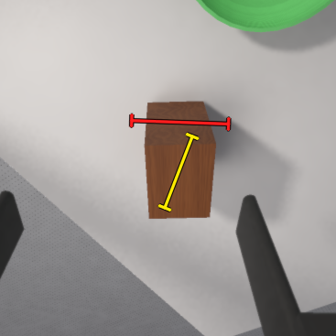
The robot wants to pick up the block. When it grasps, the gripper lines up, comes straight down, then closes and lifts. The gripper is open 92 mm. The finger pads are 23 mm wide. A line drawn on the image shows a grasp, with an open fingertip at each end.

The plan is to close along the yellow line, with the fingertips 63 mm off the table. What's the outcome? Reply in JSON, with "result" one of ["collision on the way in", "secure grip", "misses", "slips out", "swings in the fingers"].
{"result": "collision on the way in"}
